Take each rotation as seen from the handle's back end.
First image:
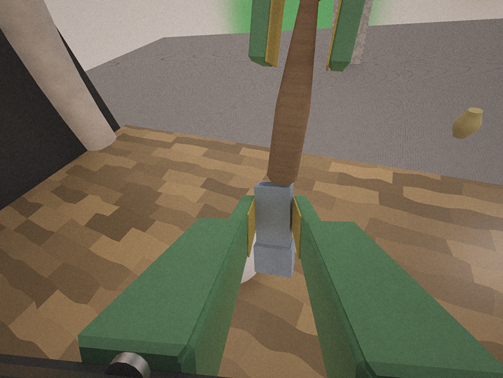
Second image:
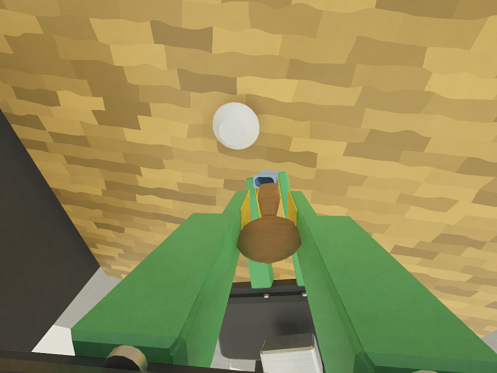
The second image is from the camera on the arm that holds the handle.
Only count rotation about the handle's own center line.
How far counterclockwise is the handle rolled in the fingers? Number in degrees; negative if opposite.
6
